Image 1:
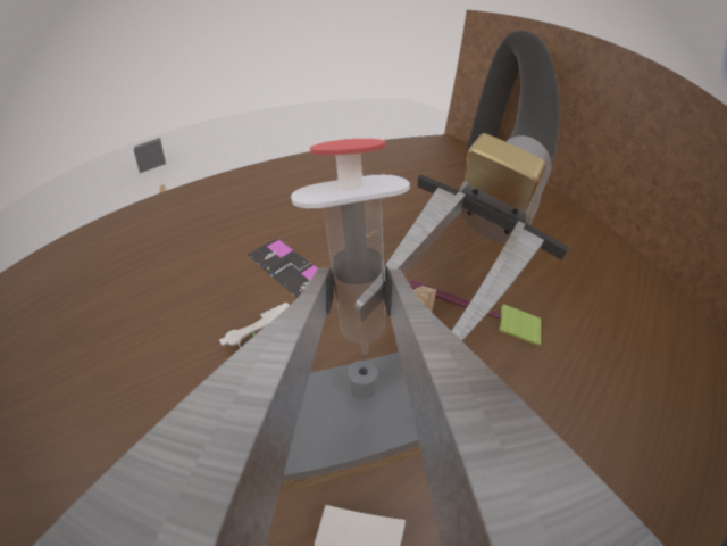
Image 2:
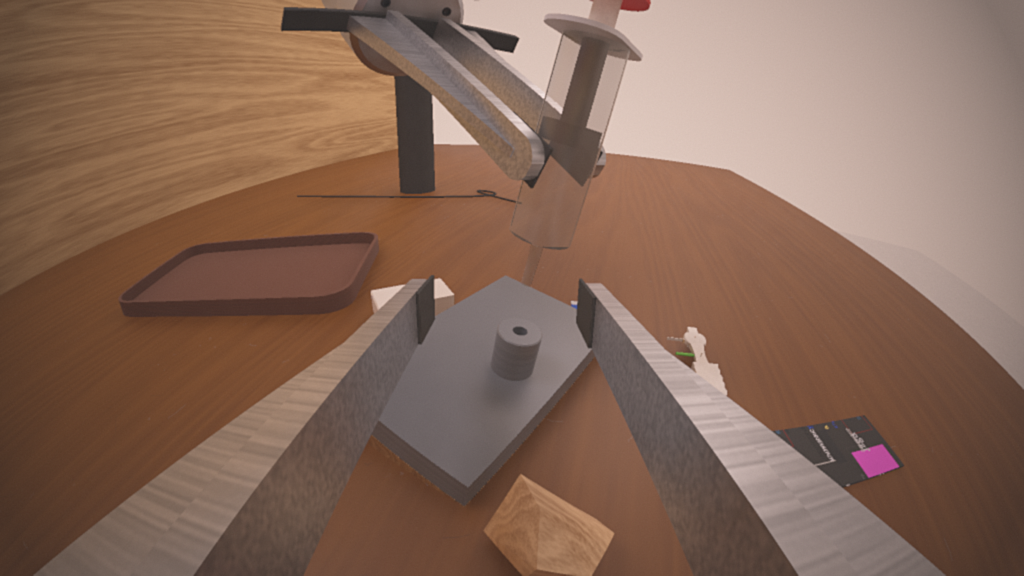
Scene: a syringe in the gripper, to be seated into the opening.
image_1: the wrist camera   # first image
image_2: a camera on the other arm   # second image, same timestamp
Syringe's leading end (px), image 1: (365, 351)
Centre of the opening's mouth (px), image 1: (363, 371)
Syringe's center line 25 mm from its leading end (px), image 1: (361, 314)
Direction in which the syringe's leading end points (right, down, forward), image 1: [0.06, 0.83, 0.56]
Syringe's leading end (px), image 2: (526, 284)
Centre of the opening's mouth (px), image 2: (520, 330)
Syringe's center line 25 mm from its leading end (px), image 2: (546, 214)
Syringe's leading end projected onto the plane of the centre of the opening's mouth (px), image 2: (516, 328)
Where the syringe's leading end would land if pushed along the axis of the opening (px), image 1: (364, 373)
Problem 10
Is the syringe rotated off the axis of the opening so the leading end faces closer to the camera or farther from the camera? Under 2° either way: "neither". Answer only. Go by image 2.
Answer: Closer
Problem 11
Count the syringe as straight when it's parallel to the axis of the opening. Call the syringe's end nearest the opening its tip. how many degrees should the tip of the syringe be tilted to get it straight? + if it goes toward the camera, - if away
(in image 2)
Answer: -3.6°
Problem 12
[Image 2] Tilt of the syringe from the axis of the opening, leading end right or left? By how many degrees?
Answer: 3.8° left
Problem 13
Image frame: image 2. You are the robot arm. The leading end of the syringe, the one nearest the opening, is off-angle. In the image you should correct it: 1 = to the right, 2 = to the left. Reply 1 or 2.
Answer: 1
